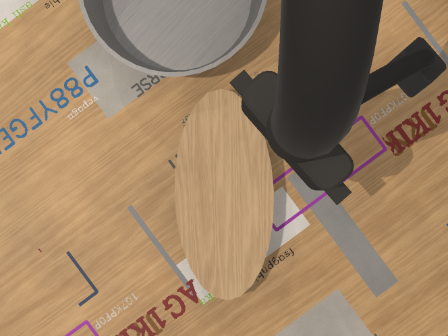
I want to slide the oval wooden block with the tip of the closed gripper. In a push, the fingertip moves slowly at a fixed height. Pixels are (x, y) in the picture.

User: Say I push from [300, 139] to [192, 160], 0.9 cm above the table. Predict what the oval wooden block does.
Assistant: It slides, and turns counterclockwise by about 35° (seen from above).
